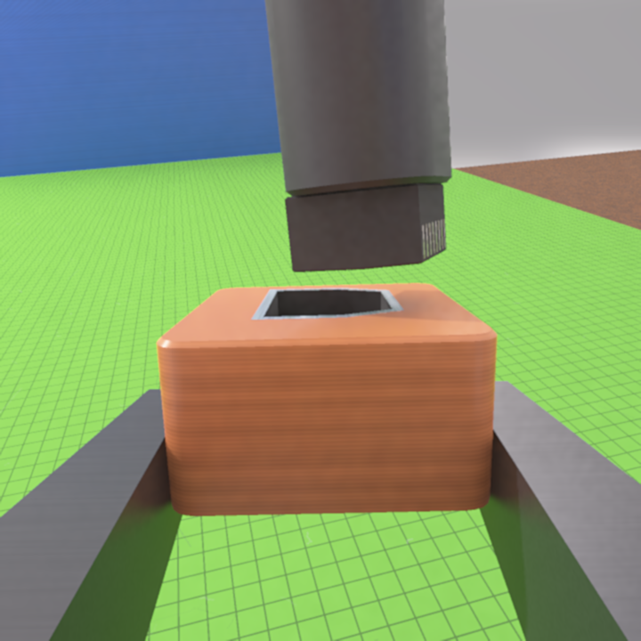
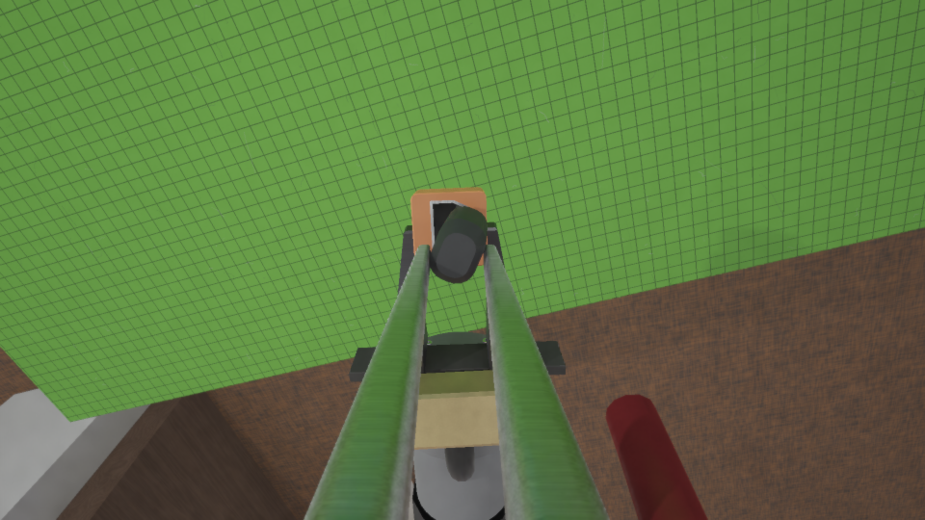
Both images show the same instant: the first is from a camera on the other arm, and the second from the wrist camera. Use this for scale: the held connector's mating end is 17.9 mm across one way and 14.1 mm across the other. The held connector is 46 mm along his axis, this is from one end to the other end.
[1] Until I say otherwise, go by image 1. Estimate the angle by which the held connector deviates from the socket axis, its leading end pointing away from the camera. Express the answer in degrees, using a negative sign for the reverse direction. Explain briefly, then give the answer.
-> If it were straight, the held connector would be seen about 84° from end-on
It's seen about 84° from end-on
Its tail end leans 84 - 84 = 0°
Answer: 0
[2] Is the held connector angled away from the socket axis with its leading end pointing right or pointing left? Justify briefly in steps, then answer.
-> Leading end at x=377, y=259
20 mm back along its center line: x=364, y=83
If it were straight, that would be at x=377, y=82
The difference has a component of 12.6 px left
At about 8.87 px/mm, that's 12.6 / 8.87 = 1.4 mm
Its tail end leans asin(1.4 / 20) = 4° that way, so its leading end points right
Answer: right
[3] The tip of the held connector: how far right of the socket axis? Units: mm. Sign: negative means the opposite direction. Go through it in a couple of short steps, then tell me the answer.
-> Leading end at x=377, y=259, socket at x=328, y=301
Gap along the axis ≈ 5.3 mm
Pushed straight in, it lands at x=377, y=302
Its miss has a component of 49.1 px right
Scale that way ≈ 8.0 px/mm
Offset = 49.1 / 8.0 = 6.1 mm
Answer: 6.1
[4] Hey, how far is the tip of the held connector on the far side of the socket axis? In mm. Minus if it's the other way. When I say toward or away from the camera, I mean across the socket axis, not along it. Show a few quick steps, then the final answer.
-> Leading end at x=377, y=259, socket at x=328, y=301
Gap along the axis ≈ 5.3 mm
Pushed straight in, it lands at x=377, y=302
Its miss has a component of 2.5 px closer to the camera
Scale that way ≈ 1.44 px/mm
Offset = 2.5 / 1.44 = 1.7 mm
Answer: -1.7
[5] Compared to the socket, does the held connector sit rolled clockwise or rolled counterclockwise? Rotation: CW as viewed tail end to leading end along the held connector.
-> clockwise
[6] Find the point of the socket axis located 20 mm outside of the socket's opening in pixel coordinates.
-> x=324, y=135
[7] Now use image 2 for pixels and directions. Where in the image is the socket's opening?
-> x=450, y=224
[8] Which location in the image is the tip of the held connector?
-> x=464, y=230
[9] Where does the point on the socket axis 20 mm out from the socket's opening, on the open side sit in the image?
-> x=449, y=232
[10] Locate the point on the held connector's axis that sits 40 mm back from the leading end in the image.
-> x=457, y=251
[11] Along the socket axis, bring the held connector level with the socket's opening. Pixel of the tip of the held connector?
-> x=464, y=228
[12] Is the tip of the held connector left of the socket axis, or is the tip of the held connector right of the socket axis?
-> right
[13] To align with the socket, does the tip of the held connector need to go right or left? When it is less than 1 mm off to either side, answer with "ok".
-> left
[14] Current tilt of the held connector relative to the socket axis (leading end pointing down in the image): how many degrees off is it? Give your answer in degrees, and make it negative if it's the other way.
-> 0
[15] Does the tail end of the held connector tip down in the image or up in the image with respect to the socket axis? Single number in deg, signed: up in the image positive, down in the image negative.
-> 0
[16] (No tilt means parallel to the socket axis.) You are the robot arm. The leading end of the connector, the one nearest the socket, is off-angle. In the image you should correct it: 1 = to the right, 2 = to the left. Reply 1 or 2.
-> 2
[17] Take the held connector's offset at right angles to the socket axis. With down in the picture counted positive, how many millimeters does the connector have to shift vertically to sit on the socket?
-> -1.8 mm
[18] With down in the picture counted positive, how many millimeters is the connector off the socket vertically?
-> 1.8 mm
